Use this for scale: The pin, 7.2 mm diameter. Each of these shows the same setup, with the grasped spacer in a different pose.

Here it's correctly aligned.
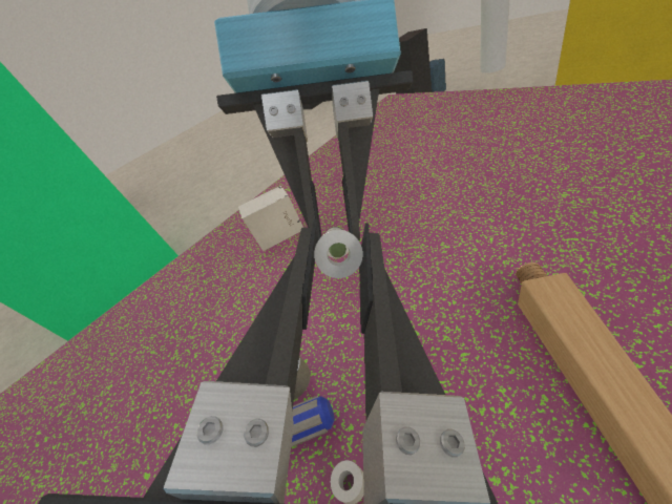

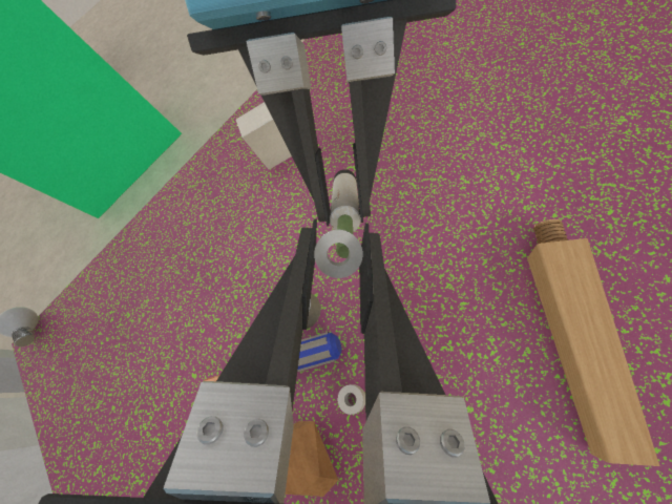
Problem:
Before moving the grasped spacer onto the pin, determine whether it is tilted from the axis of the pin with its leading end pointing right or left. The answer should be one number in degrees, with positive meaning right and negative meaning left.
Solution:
-2

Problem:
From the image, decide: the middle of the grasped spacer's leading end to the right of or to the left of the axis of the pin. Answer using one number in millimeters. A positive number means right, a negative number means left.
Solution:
-3

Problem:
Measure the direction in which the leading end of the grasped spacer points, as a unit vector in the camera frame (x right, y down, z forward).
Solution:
[-0.03, -0.09, 1.00]

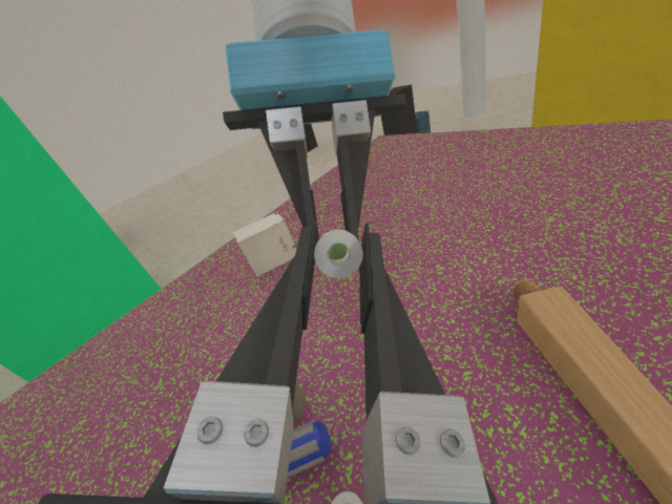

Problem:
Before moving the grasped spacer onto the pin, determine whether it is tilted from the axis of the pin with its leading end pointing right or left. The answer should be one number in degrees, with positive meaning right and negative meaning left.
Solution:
2

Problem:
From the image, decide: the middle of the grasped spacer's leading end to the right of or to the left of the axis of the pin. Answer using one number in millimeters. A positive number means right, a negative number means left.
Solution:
-1

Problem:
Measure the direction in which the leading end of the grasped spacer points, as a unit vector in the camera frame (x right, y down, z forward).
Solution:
[-0.03, -0.09, 1.00]

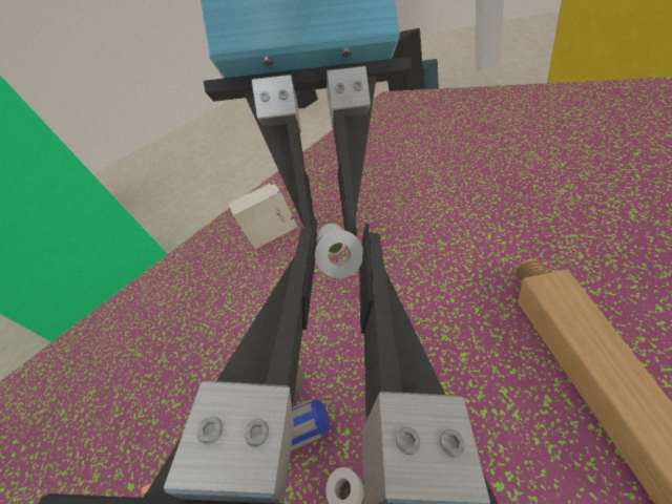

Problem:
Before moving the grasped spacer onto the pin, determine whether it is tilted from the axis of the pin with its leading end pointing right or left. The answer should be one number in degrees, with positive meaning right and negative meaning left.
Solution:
-2

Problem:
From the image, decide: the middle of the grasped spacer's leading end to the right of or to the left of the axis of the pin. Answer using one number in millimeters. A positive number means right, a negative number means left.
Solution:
1

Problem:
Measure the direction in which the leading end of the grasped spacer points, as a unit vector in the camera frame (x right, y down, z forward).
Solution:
[-0.09, -0.09, 0.99]

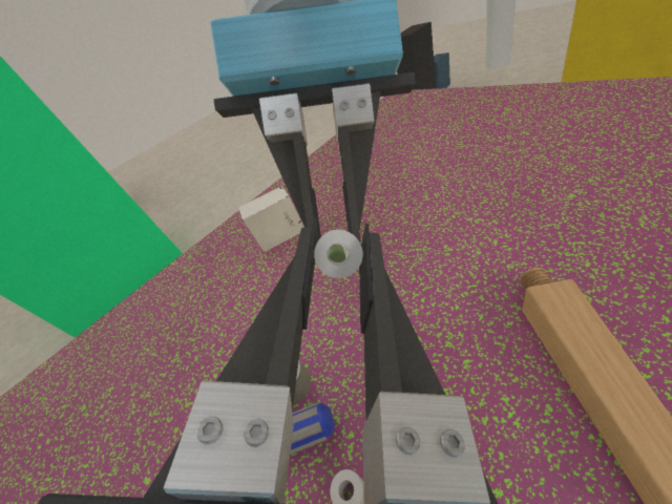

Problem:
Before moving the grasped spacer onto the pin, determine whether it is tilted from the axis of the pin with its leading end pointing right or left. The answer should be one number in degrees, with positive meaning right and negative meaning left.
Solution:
-1

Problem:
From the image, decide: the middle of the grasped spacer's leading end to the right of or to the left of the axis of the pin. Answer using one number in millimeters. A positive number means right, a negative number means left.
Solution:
0

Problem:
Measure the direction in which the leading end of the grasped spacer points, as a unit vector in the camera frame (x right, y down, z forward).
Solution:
[-0.03, -0.09, 1.00]

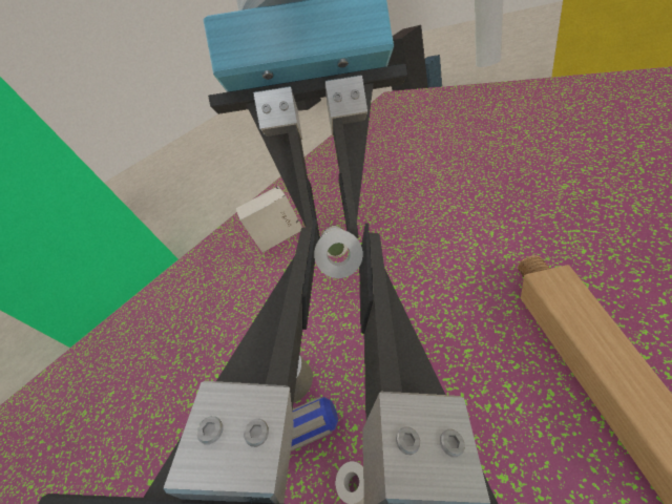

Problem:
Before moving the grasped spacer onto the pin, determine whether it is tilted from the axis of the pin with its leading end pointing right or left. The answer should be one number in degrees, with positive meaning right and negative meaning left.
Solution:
0

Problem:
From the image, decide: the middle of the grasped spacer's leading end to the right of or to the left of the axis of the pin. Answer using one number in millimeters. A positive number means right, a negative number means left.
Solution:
1

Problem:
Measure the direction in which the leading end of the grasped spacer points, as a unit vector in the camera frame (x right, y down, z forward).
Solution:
[-0.03, -0.09, 1.00]
